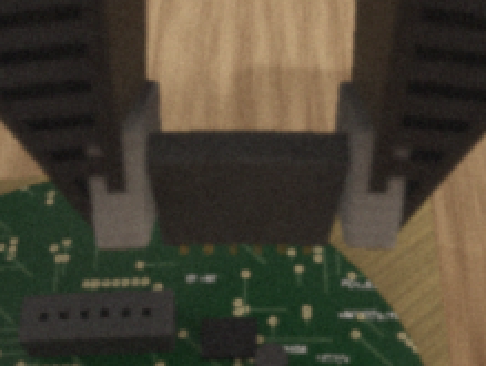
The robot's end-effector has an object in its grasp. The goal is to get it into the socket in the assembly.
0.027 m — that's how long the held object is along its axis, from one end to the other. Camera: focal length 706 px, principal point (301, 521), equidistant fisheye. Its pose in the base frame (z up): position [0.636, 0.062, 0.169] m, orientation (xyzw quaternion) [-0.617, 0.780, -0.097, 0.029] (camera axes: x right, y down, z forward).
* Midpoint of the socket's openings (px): (93, 313)
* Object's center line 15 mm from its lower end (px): (246, 199)
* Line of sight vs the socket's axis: 30°
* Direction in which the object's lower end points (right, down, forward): [-0.08, 0.06, 0.99]
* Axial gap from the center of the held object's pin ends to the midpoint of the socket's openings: 15.9 mm
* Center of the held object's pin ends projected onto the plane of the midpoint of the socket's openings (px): (245, 302)
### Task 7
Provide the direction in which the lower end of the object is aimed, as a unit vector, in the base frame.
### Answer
[0.13, -0.02, -0.99]
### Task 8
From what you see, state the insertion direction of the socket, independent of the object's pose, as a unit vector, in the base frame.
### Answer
[0.00, 0.00, -1.00]
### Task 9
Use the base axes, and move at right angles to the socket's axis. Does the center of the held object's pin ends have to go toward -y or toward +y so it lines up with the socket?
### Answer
+y
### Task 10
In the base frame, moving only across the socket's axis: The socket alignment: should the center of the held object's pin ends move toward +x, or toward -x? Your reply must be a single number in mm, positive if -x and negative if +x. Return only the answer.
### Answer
-3.9
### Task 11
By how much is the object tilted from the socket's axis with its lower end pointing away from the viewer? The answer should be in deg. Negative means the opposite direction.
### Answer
7
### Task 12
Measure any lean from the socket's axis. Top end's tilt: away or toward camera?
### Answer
toward
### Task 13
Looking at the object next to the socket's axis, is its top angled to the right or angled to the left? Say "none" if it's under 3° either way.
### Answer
none
